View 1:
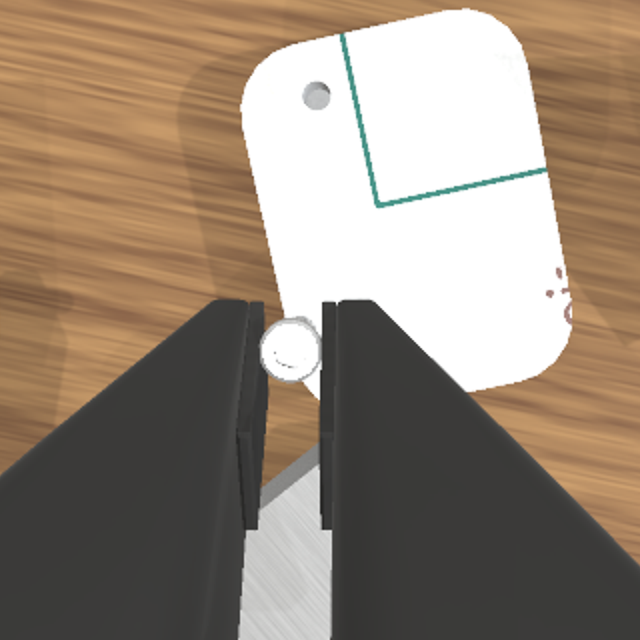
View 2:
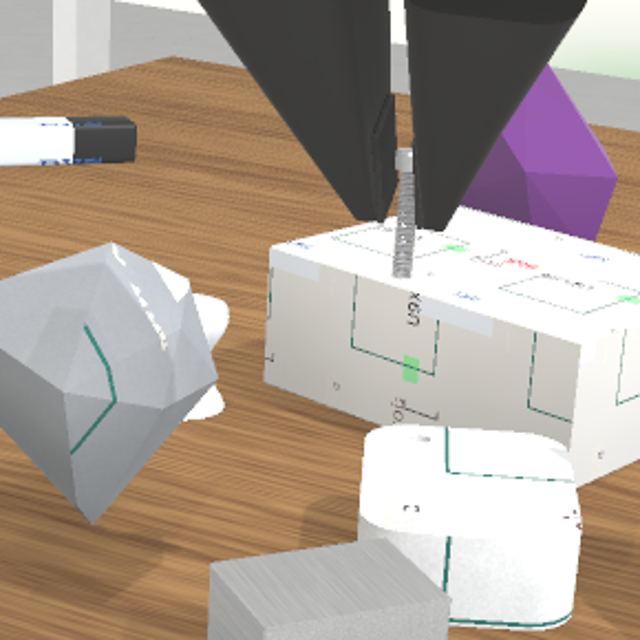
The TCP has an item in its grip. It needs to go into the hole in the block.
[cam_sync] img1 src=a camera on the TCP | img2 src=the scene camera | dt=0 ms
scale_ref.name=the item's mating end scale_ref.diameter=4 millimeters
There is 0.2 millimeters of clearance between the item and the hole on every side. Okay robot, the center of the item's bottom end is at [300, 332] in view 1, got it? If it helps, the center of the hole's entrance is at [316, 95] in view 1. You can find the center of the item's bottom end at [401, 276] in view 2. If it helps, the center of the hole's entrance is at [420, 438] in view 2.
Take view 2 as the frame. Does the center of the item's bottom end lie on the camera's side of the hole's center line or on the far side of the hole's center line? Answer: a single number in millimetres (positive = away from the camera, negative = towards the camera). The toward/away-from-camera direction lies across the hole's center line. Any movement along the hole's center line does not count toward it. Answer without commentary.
-29.8
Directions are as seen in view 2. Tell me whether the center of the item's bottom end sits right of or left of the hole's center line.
Left
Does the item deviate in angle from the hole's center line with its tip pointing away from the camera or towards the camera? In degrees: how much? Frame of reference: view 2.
Towards, 2 degrees
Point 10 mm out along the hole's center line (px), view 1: [314, 90]
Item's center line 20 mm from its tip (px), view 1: [292, 347]
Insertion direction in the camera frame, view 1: [0.00, -0.17, 0.99]
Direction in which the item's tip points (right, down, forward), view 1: [-0.01, -0.14, 0.99]
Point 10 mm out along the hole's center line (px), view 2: [424, 395]
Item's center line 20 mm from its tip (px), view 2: [410, 173]
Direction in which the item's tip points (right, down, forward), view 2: [-0.09, 0.94, 0.33]
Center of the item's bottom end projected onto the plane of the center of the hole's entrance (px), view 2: [385, 491]
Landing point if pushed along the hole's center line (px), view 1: [314, 299]
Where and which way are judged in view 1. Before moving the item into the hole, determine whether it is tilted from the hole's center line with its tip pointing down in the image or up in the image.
Down
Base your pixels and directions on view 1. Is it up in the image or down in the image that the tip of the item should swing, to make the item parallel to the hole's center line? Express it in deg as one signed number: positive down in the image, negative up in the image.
-2
